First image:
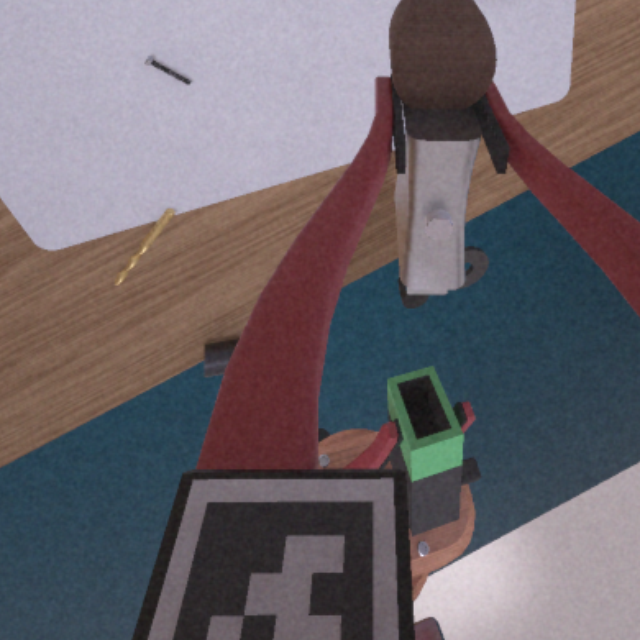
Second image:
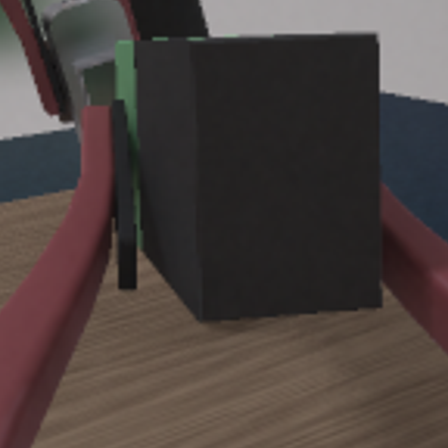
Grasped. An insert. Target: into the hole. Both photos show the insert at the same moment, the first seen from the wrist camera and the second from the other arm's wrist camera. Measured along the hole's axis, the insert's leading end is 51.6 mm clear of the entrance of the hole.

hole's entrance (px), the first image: (423, 405)
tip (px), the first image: (423, 269)
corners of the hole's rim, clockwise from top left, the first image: (396, 383), (428, 374), (452, 428), (416, 439)
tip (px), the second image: (119, 105)
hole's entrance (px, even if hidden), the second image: (181, 131)
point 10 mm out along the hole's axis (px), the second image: (165, 124)
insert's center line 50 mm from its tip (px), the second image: (92, 76)
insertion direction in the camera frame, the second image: [0.12, 0.09, -0.99]
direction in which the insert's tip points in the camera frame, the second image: [0.10, 0.16, -0.98]
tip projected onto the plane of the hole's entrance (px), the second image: (182, 133)
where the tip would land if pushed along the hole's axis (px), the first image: (423, 404)
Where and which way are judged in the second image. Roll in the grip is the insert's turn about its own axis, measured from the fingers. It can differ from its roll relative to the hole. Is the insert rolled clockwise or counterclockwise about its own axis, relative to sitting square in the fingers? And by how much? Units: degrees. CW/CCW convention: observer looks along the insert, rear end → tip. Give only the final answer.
0°
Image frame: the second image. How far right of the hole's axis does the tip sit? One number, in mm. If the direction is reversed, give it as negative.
0
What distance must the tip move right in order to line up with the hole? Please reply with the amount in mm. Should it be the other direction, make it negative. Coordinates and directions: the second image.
0
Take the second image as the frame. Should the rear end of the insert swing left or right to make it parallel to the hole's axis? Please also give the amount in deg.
left, 1°
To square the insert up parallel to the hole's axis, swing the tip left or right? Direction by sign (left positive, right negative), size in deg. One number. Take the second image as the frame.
-1
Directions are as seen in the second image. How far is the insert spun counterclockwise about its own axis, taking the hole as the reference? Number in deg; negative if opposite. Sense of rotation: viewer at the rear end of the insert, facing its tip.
-16
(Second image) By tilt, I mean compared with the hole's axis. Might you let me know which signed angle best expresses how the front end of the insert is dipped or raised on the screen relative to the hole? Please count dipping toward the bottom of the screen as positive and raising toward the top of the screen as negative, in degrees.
+4°
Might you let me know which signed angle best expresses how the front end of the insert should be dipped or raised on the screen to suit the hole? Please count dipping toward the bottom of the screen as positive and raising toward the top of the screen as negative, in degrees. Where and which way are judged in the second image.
-4°
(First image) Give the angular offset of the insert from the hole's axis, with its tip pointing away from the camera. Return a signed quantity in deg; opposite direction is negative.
3
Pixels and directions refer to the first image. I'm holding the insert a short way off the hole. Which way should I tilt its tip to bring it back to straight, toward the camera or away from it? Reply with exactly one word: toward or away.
toward
